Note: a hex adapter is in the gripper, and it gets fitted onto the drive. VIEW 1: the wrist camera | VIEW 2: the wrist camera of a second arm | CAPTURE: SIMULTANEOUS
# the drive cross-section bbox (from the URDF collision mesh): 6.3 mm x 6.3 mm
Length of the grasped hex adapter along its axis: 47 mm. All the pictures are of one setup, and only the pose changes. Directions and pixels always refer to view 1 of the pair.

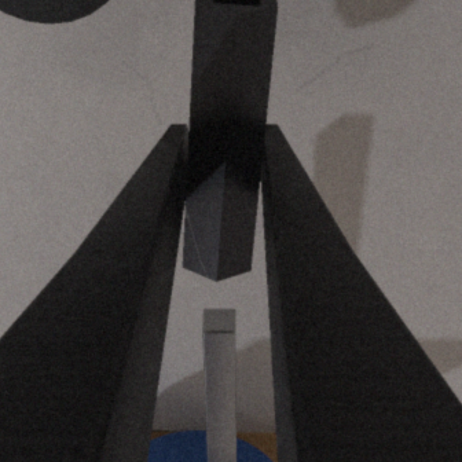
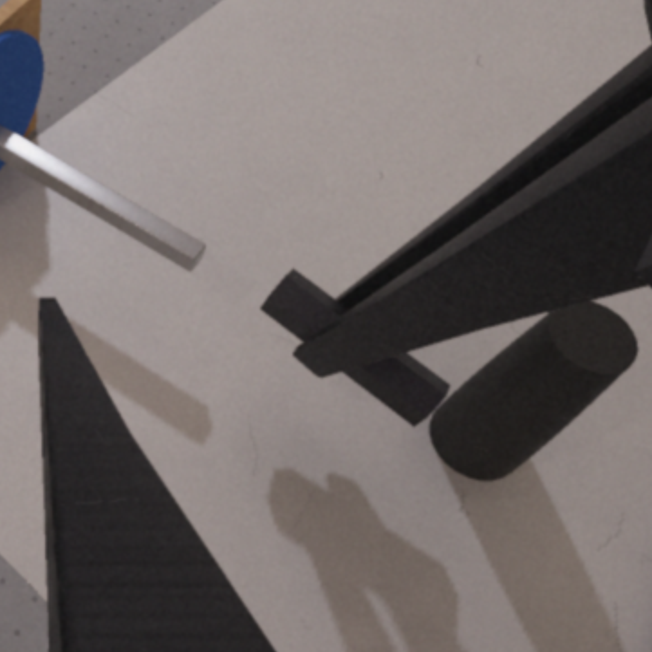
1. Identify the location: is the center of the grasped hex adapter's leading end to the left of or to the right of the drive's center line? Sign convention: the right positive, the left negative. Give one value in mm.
-0.2
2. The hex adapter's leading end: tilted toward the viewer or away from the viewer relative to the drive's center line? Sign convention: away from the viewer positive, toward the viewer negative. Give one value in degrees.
-6
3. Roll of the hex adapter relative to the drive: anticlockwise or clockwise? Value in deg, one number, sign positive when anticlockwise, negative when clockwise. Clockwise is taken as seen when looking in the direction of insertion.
0
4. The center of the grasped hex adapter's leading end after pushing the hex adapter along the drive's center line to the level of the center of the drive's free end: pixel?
(218, 343)
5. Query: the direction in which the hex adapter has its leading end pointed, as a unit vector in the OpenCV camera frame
[-0.07, 0.85, 0.52]
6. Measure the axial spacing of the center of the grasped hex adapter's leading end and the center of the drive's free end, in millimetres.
21.6 mm

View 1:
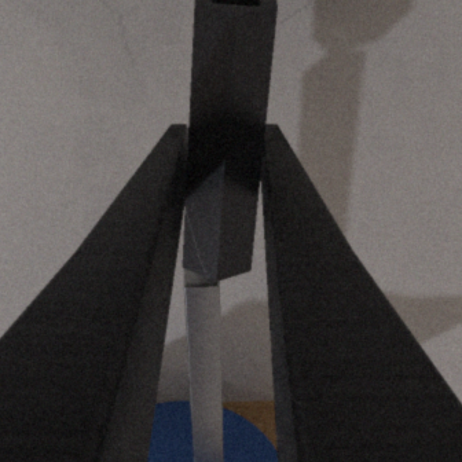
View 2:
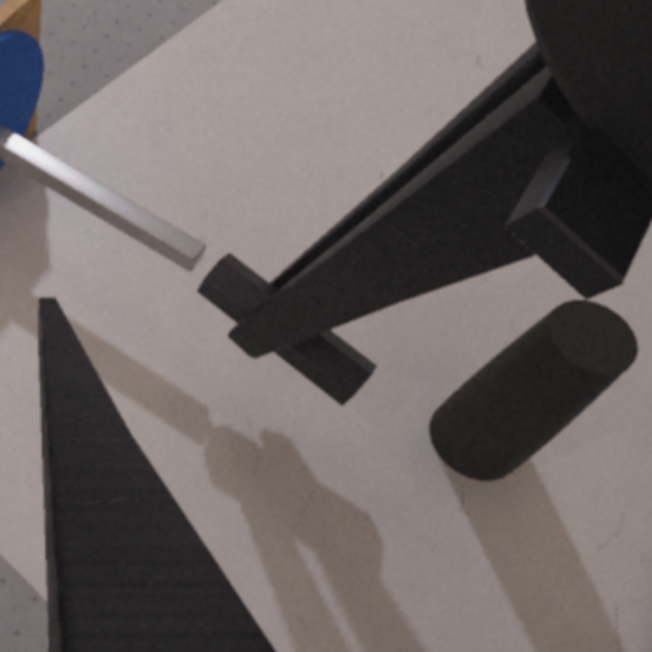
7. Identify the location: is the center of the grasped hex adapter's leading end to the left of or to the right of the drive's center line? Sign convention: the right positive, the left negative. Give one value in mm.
2.7
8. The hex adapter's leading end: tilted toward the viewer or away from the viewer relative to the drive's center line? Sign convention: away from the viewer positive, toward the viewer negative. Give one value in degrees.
-6
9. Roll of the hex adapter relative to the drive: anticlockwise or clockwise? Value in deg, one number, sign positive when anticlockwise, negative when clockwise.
-2
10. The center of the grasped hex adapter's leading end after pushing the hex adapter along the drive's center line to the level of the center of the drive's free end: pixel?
(217, 280)
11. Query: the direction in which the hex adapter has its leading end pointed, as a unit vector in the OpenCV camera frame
[-0.07, 0.85, 0.52]
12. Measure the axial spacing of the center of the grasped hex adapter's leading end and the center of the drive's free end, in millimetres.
5.4 mm

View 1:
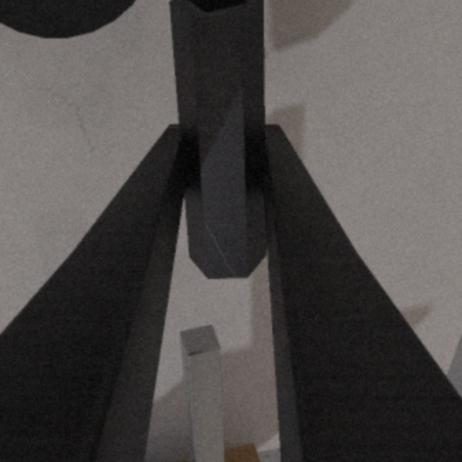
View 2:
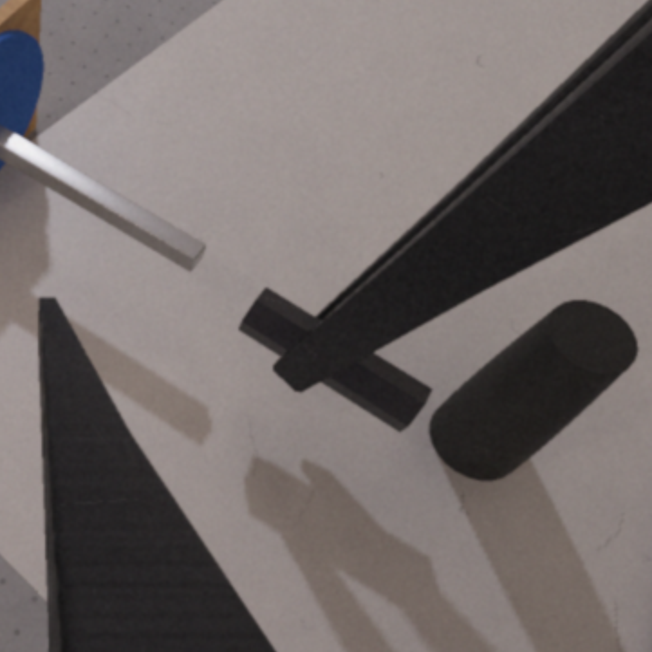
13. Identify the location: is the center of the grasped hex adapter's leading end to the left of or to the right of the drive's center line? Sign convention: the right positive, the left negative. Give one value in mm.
5.5
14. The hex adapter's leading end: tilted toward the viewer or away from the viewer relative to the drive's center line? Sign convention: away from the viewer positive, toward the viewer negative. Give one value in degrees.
-2
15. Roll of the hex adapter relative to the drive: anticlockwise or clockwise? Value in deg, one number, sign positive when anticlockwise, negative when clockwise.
13
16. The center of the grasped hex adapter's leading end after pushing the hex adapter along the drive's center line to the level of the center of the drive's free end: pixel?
(229, 334)
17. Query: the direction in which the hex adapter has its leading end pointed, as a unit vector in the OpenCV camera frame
[0.03, 0.84, 0.55]
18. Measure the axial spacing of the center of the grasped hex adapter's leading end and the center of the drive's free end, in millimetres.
19.0 mm

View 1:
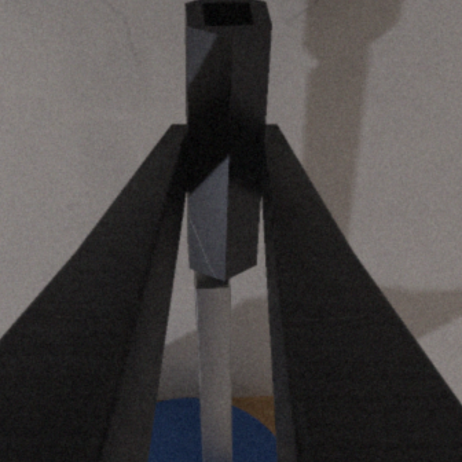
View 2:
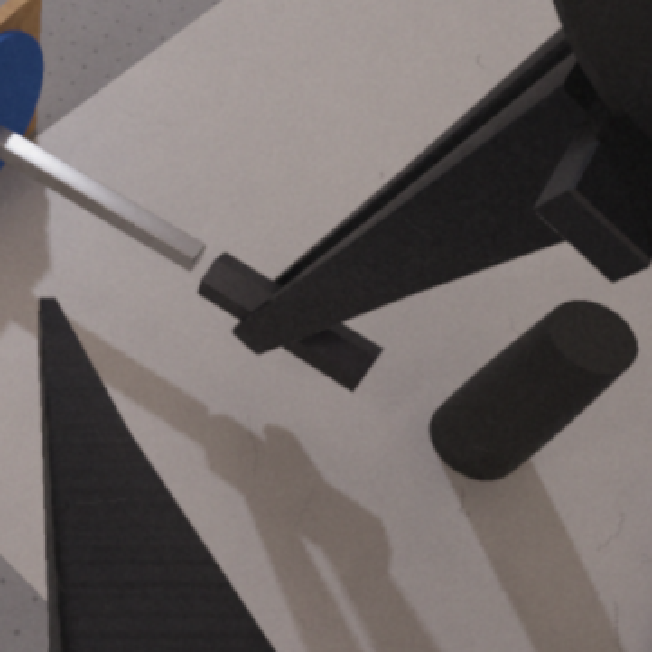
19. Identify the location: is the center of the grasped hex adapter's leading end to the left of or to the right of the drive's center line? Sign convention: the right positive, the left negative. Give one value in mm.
1.7
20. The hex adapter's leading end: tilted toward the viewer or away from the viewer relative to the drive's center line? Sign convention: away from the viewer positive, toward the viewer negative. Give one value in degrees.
0
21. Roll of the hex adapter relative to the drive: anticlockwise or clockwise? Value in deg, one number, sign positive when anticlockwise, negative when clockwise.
3
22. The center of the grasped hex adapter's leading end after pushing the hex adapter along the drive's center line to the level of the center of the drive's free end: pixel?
(221, 272)
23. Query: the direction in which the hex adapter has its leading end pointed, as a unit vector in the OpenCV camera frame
[-0.03, 0.78, 0.63]
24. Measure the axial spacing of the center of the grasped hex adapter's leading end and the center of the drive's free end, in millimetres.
4.6 mm
